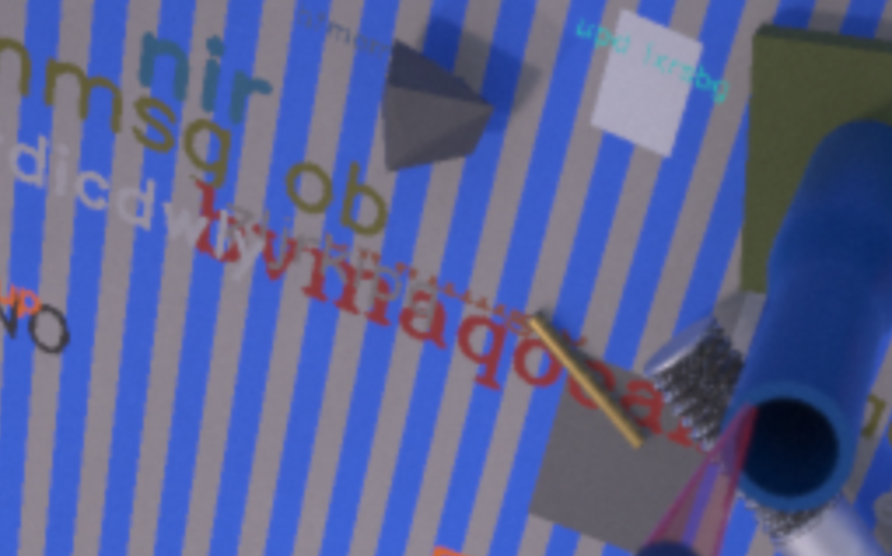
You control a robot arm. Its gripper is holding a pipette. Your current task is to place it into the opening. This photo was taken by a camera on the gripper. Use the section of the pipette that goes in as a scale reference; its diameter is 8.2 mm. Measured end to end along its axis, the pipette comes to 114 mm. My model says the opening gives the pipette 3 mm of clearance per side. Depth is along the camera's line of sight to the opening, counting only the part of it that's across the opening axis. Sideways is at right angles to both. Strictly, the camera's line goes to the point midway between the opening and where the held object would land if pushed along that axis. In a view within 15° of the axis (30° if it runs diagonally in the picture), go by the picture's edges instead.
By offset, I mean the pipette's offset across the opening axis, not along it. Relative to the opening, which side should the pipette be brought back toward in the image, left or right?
Right
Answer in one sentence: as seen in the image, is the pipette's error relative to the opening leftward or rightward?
Its error is leftward.
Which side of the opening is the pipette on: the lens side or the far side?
the lens side
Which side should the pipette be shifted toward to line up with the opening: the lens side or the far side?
the far side
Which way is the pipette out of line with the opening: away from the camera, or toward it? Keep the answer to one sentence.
It is out of line toward the camera.
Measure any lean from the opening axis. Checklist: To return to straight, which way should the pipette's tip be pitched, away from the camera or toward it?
The tip should be pitched 3° toward the camera.
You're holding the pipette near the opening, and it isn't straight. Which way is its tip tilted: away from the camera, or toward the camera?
away
